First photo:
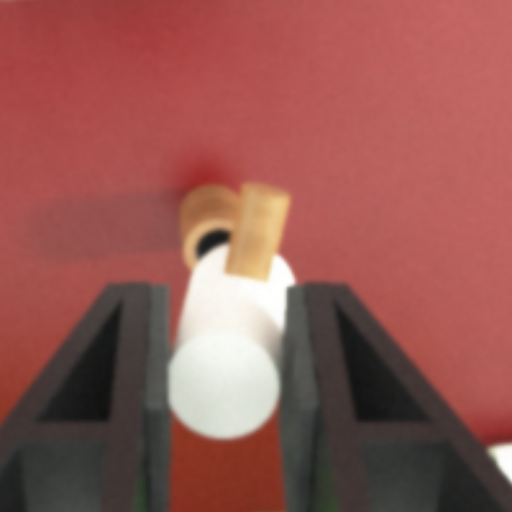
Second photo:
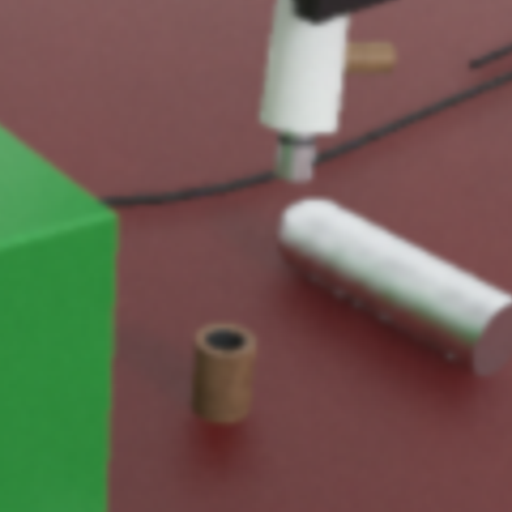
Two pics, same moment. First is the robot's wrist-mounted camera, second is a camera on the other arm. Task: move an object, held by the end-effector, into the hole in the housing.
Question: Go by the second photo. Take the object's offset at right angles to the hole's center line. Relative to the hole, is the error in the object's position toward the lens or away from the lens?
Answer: Away from the lens

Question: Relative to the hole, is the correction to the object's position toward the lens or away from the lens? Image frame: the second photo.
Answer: Toward the lens

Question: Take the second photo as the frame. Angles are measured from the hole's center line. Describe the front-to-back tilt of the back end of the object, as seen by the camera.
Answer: Leaning away from the camera

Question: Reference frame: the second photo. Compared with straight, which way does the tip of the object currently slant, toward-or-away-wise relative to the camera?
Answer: Toward the camera

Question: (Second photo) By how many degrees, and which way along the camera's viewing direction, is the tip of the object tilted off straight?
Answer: 13° toward the camera

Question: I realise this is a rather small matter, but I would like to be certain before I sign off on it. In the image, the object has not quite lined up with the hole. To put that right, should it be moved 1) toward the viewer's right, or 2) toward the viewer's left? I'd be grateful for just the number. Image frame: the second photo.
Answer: 2
